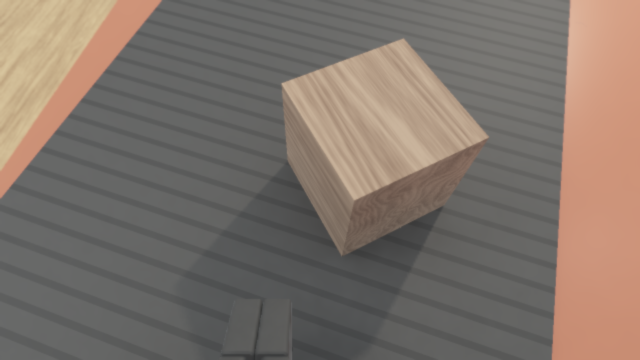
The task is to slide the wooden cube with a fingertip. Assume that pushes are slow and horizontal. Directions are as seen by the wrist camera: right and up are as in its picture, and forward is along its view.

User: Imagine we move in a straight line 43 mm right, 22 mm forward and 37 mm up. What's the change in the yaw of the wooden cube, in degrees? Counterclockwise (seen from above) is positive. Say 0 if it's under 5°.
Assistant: 18
